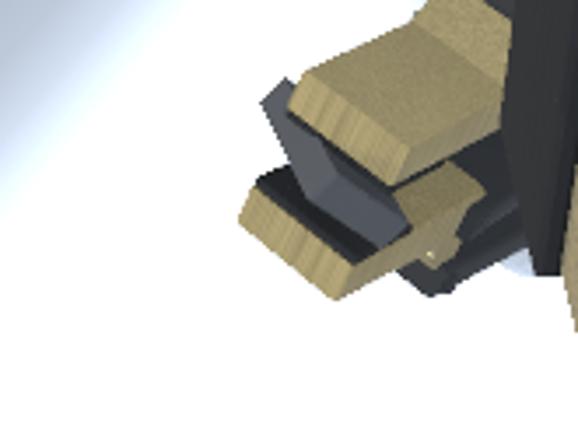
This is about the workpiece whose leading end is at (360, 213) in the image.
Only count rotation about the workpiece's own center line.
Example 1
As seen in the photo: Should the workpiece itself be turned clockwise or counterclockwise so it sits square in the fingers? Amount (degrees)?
Counterclockwise, 25 degrees
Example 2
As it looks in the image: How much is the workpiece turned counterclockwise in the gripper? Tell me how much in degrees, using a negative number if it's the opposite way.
-25
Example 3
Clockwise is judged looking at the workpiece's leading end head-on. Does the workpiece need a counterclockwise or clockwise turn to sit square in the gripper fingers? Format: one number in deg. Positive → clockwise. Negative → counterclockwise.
-25
